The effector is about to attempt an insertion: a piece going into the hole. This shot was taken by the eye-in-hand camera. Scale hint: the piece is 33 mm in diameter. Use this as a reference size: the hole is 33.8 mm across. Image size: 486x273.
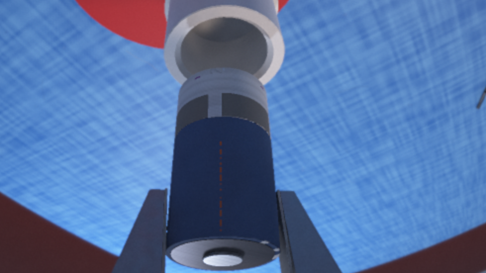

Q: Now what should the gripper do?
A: Swing the piece's tail end 2 degrees towards the camera, pivoting on its tip. Shift the piece 2 mm right and 10 mm towards the camera. Then push it straight in.
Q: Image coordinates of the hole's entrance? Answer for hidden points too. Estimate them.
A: [224, 56]
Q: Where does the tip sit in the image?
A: [222, 98]
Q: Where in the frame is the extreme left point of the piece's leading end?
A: [178, 99]
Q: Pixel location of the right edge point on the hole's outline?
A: [268, 53]
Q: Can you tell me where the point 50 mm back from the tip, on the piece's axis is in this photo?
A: [222, 222]
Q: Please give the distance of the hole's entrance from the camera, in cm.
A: 15.3 cm
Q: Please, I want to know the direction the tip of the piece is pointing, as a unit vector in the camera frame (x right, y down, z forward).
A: [0.01, -0.67, 0.74]
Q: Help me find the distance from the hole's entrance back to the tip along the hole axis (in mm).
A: 13 mm
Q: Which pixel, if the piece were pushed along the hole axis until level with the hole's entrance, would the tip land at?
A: [221, 74]
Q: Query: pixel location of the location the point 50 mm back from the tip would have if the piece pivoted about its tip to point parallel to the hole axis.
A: [227, 219]
